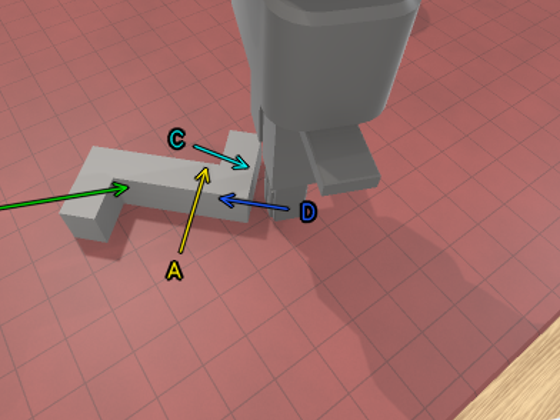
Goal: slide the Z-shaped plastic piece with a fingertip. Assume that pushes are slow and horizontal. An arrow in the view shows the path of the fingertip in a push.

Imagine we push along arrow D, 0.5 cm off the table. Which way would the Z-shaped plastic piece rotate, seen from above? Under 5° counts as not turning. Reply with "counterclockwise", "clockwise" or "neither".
neither
